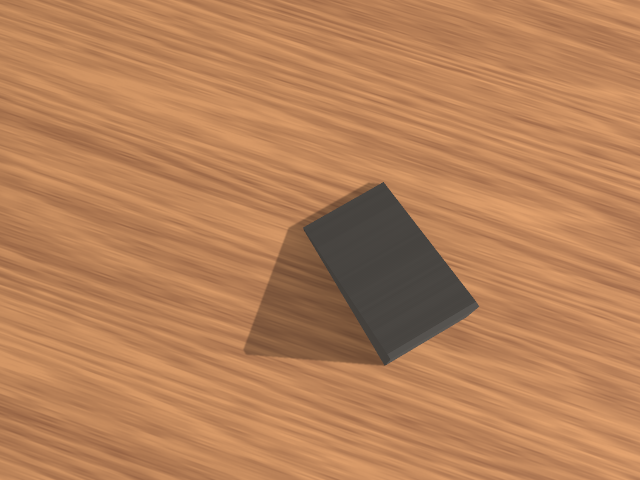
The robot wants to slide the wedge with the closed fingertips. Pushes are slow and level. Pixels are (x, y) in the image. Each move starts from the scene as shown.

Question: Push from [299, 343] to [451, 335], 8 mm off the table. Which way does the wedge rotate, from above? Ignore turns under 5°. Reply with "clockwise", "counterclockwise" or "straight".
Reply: counterclockwise

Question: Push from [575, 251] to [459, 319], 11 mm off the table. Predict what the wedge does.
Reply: It slides, and turns clockwise by about 20° (seen from above).

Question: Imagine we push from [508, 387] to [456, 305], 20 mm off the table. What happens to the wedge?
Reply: It slides, and turns counterclockwise by about 10° (seen from above).
